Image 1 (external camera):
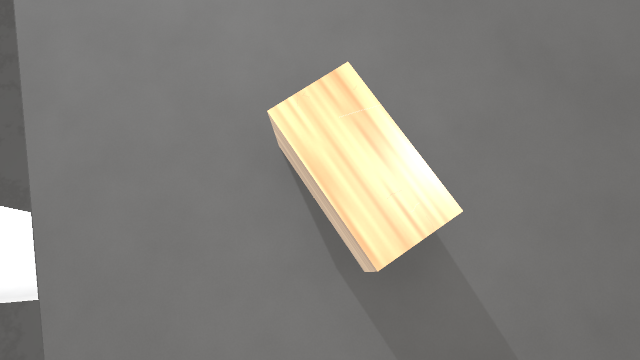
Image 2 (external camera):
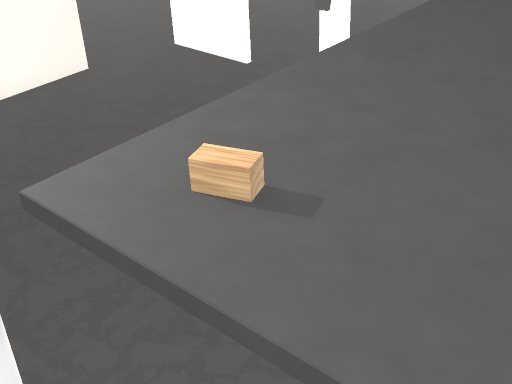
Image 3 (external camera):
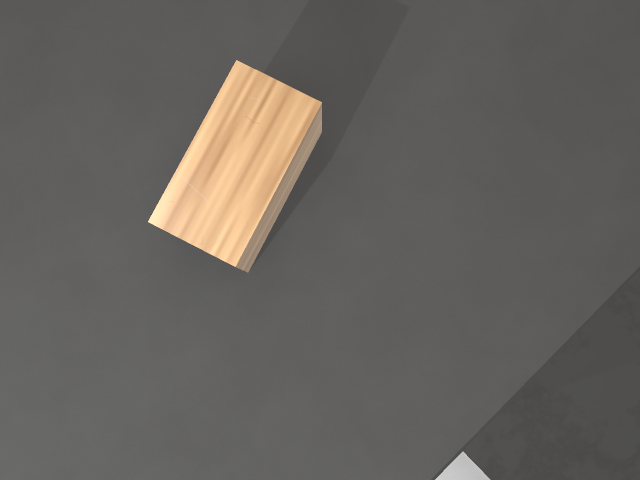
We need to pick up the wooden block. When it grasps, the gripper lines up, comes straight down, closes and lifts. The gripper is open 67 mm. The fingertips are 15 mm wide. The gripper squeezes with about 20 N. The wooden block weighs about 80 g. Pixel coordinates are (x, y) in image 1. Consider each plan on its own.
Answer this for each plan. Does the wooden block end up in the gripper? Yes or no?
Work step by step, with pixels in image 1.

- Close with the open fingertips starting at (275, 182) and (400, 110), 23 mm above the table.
Way in: clear.
The fingers overlap it by 21 mm from their tips.
Width at the pads: 40 mm
Once gripped, the pads press on it head-on.
Weight: about 80 g
Center of mass: (356, 173), 15 mm horizontally from the middle of where it's gripped
The pads can hold that.
Answer: Yes

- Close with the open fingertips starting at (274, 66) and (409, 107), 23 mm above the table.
Way in: clear.
The fingers overlap it by 20 mm from their tips.
They meet a corner or a slope.
That's too steep for friction to hold.
Answer: No

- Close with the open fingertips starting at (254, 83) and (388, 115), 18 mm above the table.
Way in: clear.
The fingers overlap it by 26 mm from their tips.
They meet a corner or a slope.
That's too steep for friction to hold.
Answer: No

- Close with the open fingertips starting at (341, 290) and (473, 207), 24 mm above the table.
Way in: clear.
The fingers overlap it by 19 mm from their tips.
Width at the pads: 39 mm
Once gripped, the pads press on it head-on.
Weight: about 80 g
Center of mass: (356, 173), 37 mm horizontally from the middle of where it's gripped
The pads can hold that.
Answer: Yes

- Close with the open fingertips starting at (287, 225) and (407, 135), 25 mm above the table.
Way in: clear.
The fingers overlap it by 18 mm from their tips.
Width at the pads: 40 mm
Once gripped, the pads press on it head-on.
Weight: about 80 g
Center of mass: (356, 173), 1 mm horizontally from the middle of where it's gripped
The pads can hold that.
Answer: Yes

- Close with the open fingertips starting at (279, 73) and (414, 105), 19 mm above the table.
Way in: clear.
The fingers overlap it by 24 mm from their tips.
They meet a corner or a slope.
That's too steep for friction to hold.
Answer: No
